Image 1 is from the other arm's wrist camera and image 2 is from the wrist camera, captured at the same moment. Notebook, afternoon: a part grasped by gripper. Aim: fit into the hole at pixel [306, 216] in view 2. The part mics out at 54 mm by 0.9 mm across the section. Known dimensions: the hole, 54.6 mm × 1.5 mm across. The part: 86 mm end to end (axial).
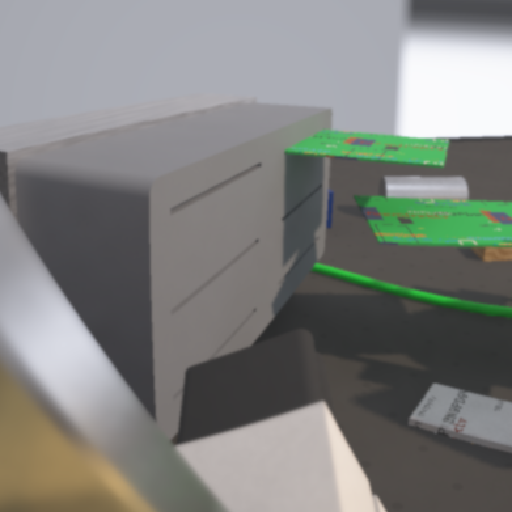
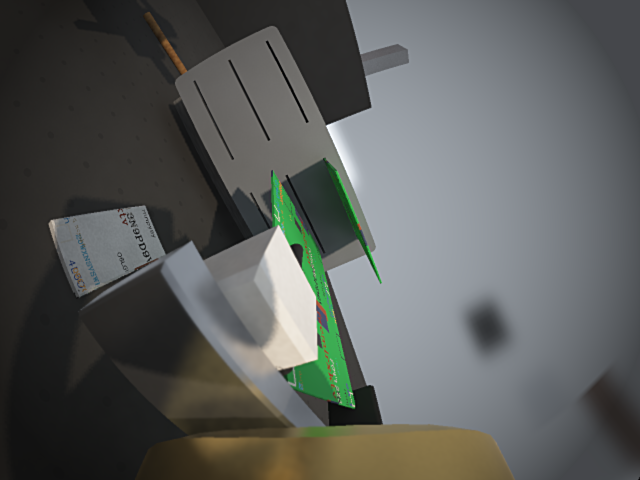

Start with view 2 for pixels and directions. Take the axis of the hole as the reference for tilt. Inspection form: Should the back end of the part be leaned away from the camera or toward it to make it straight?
The back end should be leaned 19° toward the camera.
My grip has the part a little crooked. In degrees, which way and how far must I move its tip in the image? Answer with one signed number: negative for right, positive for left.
-7°
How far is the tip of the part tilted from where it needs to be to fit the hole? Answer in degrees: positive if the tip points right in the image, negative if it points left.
-7°
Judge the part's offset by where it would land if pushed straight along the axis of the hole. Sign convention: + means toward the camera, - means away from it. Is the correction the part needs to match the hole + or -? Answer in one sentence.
The correction is -.
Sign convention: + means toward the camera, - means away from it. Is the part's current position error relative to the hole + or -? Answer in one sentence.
The error is +.
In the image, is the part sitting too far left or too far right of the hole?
Left
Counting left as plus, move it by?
-4.6 mm
